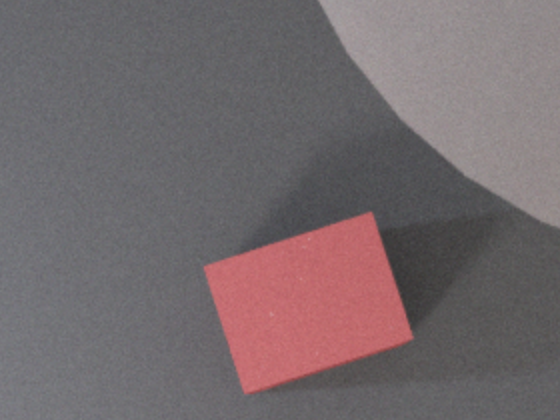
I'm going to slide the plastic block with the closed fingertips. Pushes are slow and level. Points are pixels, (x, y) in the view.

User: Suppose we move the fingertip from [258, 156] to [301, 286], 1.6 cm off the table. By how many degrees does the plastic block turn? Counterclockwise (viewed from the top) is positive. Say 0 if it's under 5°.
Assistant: 0
